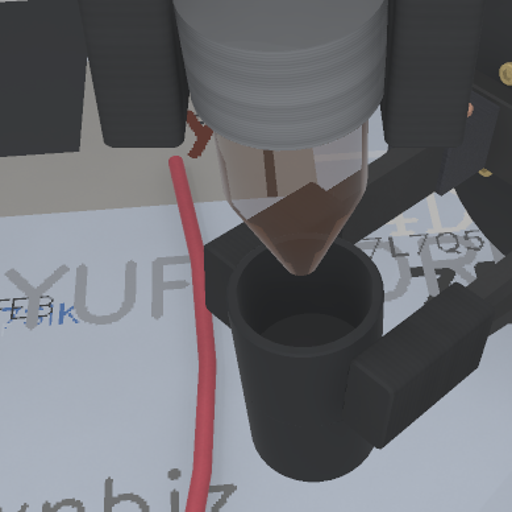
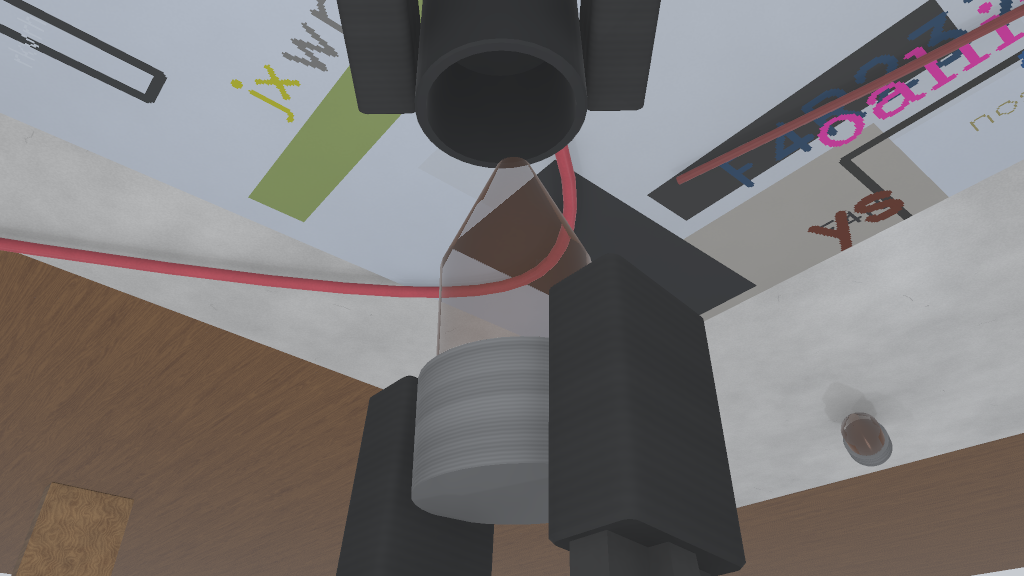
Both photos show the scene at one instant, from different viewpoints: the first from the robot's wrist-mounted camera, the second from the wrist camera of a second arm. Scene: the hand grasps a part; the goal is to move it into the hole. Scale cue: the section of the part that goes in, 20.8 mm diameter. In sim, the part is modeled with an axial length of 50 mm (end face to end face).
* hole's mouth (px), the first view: (304, 290)
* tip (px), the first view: (301, 263)
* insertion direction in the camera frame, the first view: [0.03, 0.55, 0.84]
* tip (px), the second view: (513, 168)
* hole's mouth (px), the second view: (501, 111)
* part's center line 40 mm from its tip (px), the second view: (519, 418)
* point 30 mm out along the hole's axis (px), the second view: (503, 271)
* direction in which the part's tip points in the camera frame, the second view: [-0.02, -0.85, 0.53]
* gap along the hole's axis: 10 mm
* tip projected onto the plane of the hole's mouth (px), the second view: (512, 120)
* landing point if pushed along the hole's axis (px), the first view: (304, 302)

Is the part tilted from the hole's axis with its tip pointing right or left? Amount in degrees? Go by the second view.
0 degrees

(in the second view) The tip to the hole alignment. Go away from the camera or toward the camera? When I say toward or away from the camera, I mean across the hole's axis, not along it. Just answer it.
toward

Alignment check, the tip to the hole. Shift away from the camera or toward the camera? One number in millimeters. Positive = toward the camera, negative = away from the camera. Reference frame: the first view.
-3

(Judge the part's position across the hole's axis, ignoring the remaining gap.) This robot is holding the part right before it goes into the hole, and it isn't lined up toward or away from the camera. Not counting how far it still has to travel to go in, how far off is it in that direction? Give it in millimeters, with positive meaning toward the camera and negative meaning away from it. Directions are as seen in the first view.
+3 mm
